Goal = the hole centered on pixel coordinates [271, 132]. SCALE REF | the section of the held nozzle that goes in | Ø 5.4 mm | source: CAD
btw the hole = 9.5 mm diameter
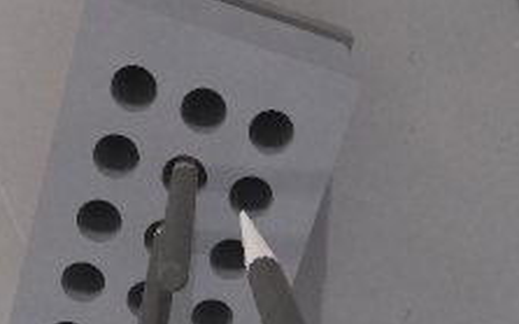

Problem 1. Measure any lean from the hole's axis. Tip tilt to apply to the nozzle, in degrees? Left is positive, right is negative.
-5°
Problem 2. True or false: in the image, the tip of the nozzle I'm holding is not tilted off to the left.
False
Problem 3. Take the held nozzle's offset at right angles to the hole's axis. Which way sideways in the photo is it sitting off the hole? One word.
left
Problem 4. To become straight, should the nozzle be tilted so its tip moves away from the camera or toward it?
It should be tilted so its tip moves toward the camera.
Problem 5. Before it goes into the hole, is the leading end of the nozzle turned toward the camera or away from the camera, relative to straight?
away
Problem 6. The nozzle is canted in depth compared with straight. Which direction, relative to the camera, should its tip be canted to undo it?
Toward the camera
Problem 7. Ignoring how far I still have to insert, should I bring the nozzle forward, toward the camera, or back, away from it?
I should bring it forward.
